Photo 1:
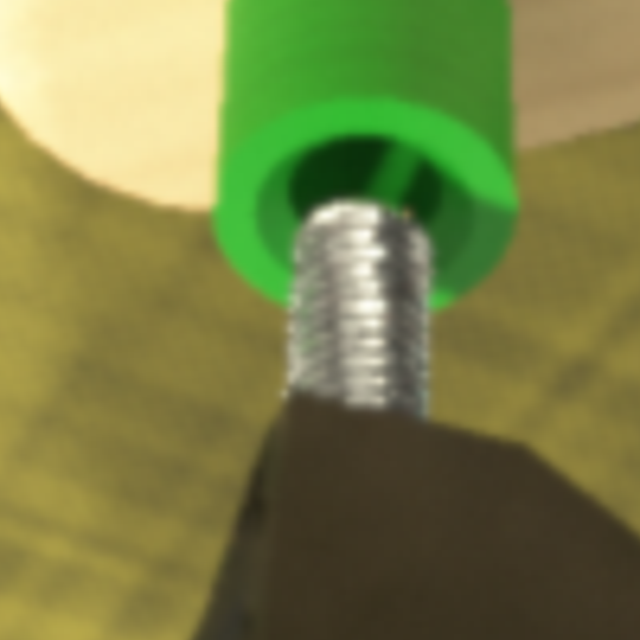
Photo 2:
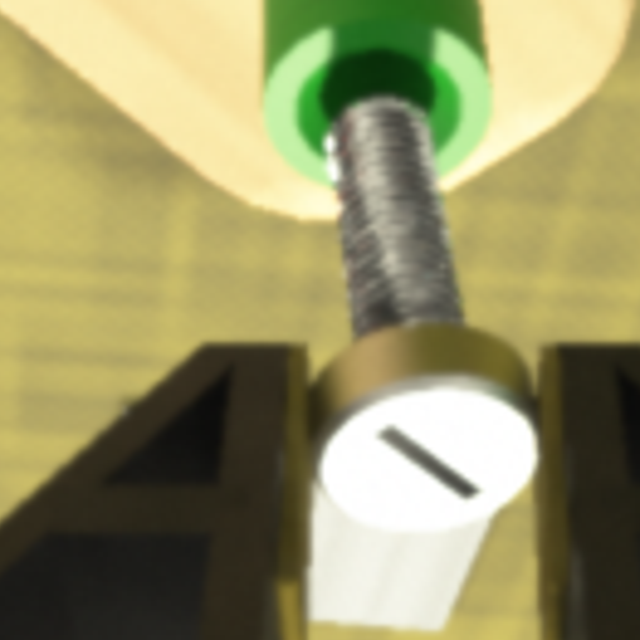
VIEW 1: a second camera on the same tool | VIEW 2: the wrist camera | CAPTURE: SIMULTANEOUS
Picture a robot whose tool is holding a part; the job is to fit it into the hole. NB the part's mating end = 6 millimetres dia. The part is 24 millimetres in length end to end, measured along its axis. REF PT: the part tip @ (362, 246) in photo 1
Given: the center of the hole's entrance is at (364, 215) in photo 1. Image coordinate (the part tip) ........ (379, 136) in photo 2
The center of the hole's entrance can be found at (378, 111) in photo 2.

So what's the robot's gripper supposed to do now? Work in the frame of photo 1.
Swing the part's back end 3° towards the camera, pivoting on its leading end. Then guide it straight in.
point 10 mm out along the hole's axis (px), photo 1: (362, 389)
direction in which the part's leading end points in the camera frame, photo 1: [0.04, -0.85, 0.53]
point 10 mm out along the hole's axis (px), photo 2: (387, 237)
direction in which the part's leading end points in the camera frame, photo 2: [-0.12, -0.78, 0.61]
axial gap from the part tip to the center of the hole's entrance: 2.0 mm
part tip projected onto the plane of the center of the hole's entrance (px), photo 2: (377, 113)
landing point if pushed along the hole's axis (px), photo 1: (363, 214)
